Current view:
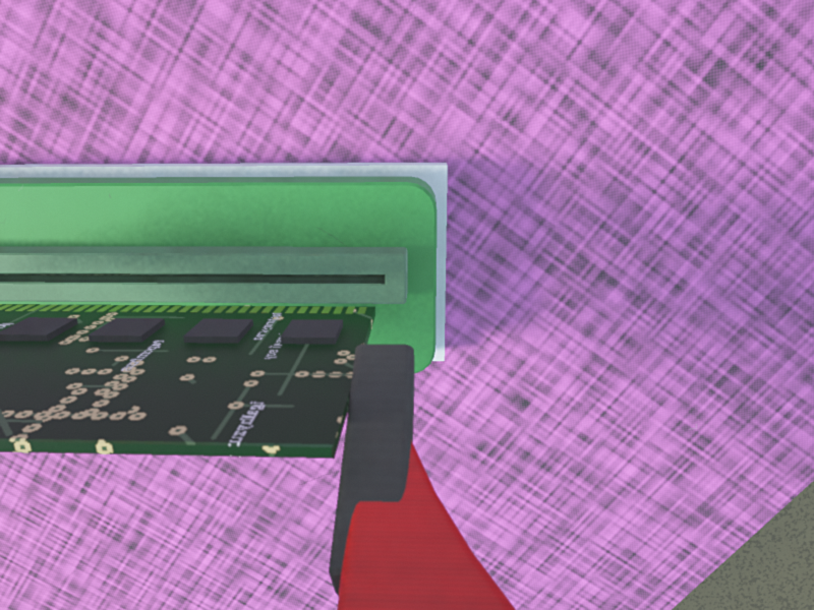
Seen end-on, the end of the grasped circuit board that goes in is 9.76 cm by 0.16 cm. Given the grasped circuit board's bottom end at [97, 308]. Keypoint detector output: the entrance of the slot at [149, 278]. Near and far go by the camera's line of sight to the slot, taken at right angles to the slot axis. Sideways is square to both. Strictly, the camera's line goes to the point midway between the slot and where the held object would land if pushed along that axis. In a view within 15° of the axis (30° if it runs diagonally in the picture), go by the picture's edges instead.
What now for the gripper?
It's lined up and straight, so push it straight in.
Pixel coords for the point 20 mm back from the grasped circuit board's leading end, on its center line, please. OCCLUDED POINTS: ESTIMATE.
[19, 352]
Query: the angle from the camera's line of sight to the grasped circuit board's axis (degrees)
35 degrees
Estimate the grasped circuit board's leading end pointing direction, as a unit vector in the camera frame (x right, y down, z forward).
[0.05, -0.31, 0.95]
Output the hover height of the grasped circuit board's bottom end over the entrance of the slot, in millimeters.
20.0 mm
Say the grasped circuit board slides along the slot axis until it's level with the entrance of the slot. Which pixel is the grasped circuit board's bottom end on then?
[149, 278]
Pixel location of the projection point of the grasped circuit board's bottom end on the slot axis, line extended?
[96, 308]
